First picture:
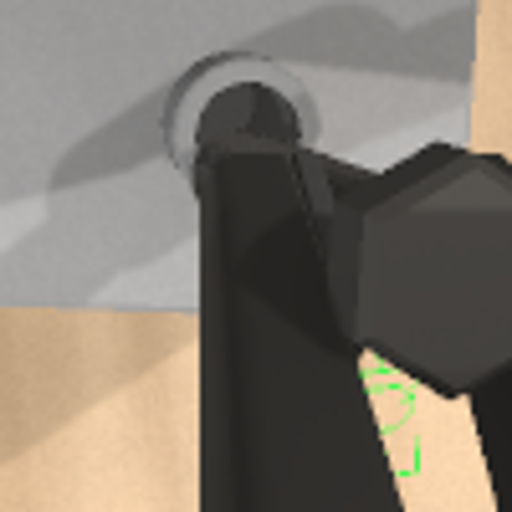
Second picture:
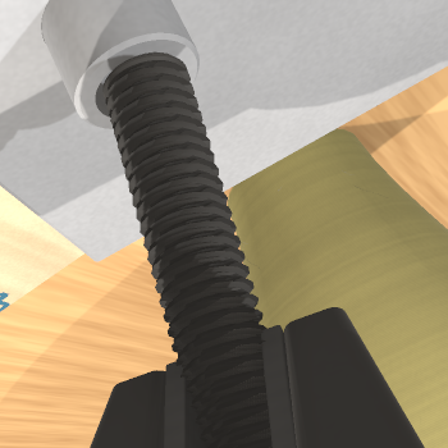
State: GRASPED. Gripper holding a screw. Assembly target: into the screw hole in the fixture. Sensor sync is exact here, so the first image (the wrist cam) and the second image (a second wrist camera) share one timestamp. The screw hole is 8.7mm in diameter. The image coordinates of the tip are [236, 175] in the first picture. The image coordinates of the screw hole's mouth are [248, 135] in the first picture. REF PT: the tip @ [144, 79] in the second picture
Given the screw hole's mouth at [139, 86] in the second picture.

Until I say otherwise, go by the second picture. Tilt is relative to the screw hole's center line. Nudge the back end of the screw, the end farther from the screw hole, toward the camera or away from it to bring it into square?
Toward the camera
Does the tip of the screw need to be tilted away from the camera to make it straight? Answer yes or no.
yes
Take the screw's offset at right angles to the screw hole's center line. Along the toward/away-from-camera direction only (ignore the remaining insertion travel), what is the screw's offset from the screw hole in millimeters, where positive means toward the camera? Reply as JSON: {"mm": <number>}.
{"mm": 3.1}
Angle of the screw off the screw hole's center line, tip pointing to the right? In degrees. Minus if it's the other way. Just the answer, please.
+9
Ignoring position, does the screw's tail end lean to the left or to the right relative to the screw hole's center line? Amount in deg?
9° left
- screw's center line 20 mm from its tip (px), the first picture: [316, 211]
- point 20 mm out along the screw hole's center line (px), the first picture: [286, 168]
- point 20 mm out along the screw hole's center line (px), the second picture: [227, 266]
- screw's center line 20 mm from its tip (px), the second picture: [203, 284]
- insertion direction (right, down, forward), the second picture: [-0.40, -0.86, 0.31]
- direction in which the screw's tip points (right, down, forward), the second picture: [-0.26, -0.93, 0.27]
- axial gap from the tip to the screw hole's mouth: 1.8 mm
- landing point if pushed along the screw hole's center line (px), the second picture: [137, 64]
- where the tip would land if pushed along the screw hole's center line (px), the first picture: [233, 172]
